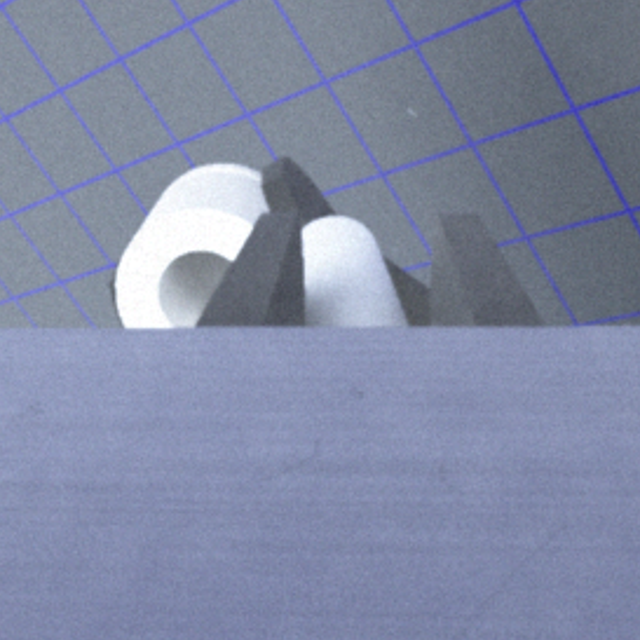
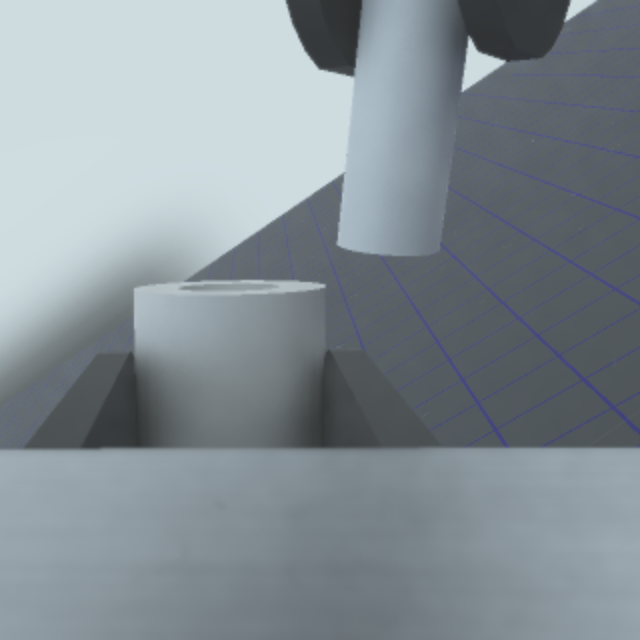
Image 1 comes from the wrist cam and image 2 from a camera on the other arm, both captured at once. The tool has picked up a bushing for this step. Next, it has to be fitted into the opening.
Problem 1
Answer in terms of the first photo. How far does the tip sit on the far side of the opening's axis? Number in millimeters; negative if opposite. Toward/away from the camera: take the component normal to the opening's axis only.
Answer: -8
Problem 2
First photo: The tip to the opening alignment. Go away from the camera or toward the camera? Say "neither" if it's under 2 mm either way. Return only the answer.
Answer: away
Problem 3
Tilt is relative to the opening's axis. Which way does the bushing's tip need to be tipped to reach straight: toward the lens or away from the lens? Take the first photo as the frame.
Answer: Away from the lens, by 2°.
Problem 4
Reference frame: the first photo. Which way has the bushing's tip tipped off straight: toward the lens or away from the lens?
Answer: Toward the lens, by 2°.
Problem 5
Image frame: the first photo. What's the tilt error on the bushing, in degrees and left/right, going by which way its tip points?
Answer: 8° left
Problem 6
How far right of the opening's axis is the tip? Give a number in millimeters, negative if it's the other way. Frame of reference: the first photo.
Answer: +12
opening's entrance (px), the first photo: x=202, y=294
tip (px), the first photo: x=333, y=259
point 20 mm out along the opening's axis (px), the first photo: x=175, y=361
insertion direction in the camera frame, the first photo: [0.08, -0.33, 0.94]
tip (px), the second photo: x=387, y=246
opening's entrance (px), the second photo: x=228, y=287
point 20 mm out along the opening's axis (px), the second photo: x=228, y=67
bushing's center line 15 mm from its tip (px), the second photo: x=408, y=71
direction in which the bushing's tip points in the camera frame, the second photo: [-0.03, 0.93, 0.38]
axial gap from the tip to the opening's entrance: 4 mm
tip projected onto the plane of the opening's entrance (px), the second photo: x=386, y=286
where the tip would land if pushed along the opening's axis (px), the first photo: x=334, y=249
